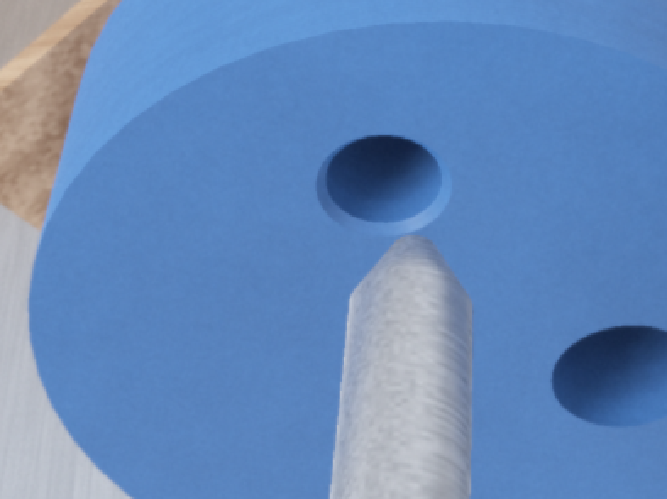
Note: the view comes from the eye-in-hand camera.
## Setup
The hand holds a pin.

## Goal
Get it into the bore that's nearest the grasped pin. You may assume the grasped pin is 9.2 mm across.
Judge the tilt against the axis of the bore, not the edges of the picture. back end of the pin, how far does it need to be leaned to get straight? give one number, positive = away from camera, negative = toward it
-6°

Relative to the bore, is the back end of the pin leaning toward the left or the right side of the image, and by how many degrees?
Toward the left side, 4 degrees

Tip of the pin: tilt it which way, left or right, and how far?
4° to the left

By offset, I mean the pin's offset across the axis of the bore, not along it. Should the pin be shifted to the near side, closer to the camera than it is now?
No

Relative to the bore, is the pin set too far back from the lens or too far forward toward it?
Too far forward toward the lens, 5.8 mm.

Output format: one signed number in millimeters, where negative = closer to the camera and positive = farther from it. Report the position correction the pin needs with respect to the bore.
5.8

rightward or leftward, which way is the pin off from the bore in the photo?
rightward

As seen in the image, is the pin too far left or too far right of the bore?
Too far right
